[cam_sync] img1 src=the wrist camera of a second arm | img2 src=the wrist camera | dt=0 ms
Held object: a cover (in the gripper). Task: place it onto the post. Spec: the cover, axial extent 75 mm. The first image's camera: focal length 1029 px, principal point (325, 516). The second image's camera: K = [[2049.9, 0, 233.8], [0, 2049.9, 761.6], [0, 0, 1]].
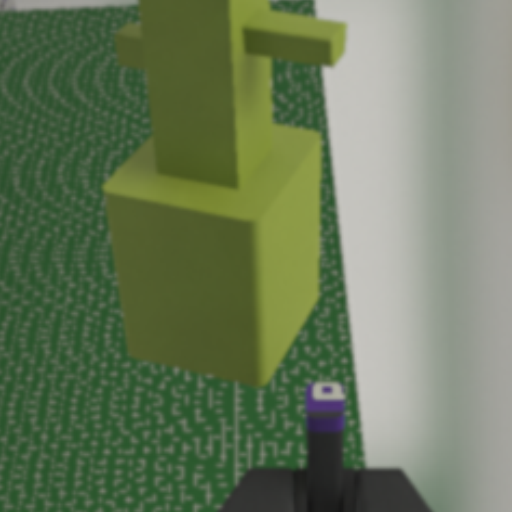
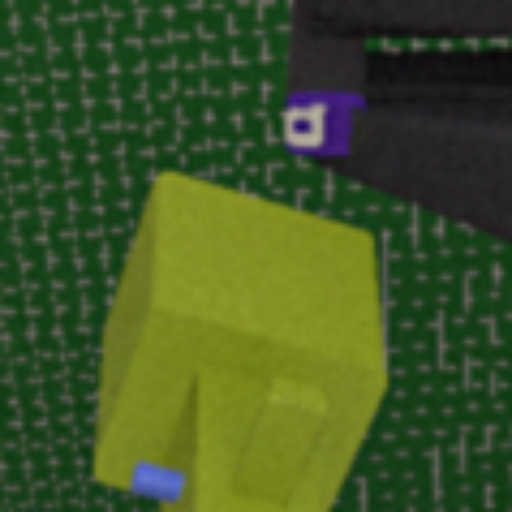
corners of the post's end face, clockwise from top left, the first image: (306, 382), (343, 382), (344, 417), (305, 417)
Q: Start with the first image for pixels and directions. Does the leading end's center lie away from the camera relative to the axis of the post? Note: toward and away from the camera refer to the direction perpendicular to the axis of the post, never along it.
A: yes
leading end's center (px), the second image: (237, 285)
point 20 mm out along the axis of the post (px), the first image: (325, 210)
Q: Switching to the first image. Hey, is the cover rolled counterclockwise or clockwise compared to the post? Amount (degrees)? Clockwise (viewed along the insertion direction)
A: clockwise, 19 degrees
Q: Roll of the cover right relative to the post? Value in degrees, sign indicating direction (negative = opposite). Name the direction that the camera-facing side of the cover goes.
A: -19
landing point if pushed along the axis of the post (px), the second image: (239, 251)
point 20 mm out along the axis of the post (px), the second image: (320, 288)
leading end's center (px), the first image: (226, 325)
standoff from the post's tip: 5 mm
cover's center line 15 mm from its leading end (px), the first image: (217, 186)
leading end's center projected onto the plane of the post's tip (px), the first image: (229, 363)
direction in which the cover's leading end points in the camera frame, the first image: [-0.02, 0.68, 0.73]
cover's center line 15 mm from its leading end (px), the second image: (237, 406)
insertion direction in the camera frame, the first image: [0.00, 0.72, 0.70]
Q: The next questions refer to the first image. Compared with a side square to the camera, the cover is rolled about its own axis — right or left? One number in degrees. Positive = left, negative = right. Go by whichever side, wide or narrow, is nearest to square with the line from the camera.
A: 25
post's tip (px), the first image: (325, 399)
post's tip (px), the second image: (325, 130)
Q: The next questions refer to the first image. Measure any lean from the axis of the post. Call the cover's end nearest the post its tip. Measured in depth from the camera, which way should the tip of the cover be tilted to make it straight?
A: Toward the camera
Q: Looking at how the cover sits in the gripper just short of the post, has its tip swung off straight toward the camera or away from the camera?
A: Its tip has swung 3° away from the camera.
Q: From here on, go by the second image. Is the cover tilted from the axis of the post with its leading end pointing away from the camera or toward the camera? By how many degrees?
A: away, 1 degree
